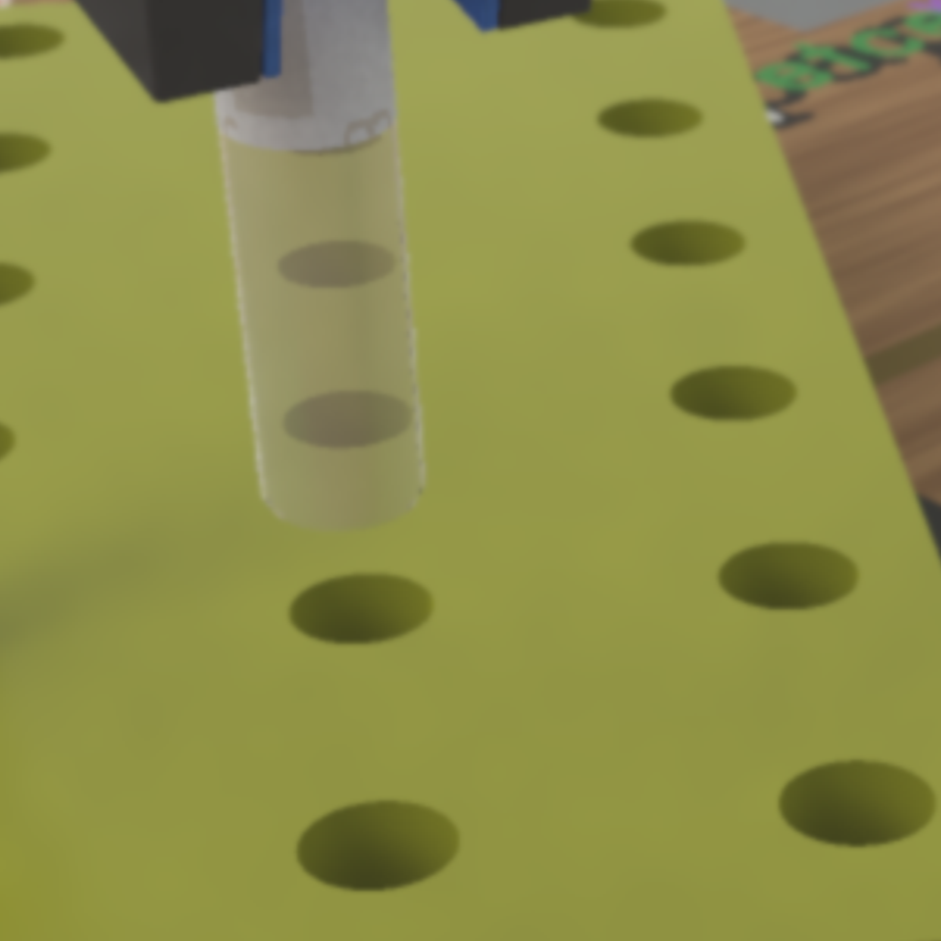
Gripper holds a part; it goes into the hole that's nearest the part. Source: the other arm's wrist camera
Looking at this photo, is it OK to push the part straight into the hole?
Yes. It's lined up and straight, so guide it straight in.
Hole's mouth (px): (378, 844)
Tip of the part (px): (344, 497)
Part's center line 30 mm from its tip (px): (301, 61)
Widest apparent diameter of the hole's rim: 164 px
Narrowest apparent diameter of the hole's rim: 89 px
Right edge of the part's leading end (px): (418, 491)
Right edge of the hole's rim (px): (460, 836)
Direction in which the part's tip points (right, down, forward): [-0.01, 0.83, 0.56]
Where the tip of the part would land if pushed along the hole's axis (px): (380, 846)
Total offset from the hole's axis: 0 mm
